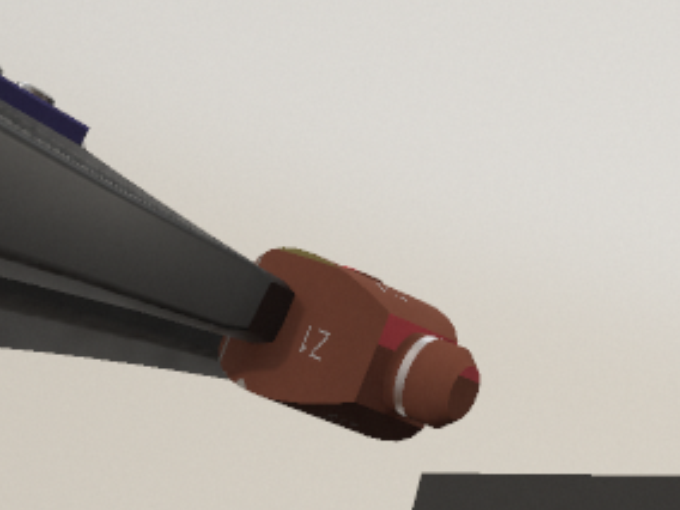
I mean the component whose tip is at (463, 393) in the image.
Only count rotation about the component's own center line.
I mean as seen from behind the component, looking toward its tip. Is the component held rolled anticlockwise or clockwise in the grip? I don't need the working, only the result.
Clockwise

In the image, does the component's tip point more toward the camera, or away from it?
Toward

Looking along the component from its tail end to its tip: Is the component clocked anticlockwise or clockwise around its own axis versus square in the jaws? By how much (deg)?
6 degrees clockwise
